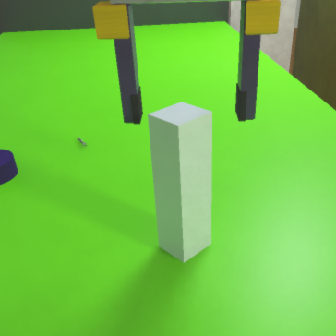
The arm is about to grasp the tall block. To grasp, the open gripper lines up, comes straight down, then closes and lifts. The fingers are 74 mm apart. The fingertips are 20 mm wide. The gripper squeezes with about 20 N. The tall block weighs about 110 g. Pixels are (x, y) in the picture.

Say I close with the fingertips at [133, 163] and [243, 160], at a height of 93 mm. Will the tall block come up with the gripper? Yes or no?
No
